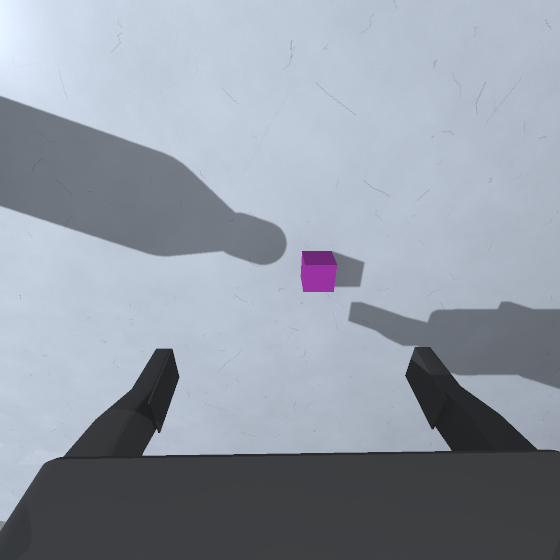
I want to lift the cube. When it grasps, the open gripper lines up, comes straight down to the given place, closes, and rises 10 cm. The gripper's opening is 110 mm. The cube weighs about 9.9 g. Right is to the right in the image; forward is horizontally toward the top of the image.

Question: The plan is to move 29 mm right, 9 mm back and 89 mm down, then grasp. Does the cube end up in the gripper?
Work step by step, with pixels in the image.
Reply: Open fingertips: (251, 280) and (396, 280)
Their height above the table: 10 mm
Way in: clear.
The fingers overlap it by 12 mm from their tips.
Width at the pads: 22 mm
Once gripped, the pads press on it head-on.
Weight: about 9.9 g
Center of mass: (317, 271), 7 mm horizontally from the middle of where it's gripped
The pads can hold that.
Answer: Yes.

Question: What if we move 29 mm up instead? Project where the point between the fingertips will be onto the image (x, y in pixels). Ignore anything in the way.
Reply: (298, 418)

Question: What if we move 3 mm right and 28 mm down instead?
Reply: (296, 323)

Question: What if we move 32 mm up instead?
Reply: (299, 428)

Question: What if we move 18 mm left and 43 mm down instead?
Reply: (259, 308)

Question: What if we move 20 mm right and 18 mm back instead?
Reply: (333, 387)

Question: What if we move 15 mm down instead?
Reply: (292, 340)

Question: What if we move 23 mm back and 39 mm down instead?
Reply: (289, 341)

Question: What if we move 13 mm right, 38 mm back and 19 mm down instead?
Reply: (311, 384)
